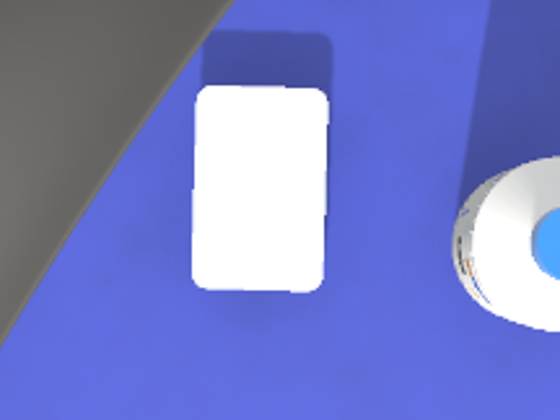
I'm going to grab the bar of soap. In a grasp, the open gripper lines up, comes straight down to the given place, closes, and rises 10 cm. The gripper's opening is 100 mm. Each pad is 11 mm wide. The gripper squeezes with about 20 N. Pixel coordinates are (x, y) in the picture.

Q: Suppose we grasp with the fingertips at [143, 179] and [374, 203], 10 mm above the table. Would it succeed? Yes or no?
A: Yes
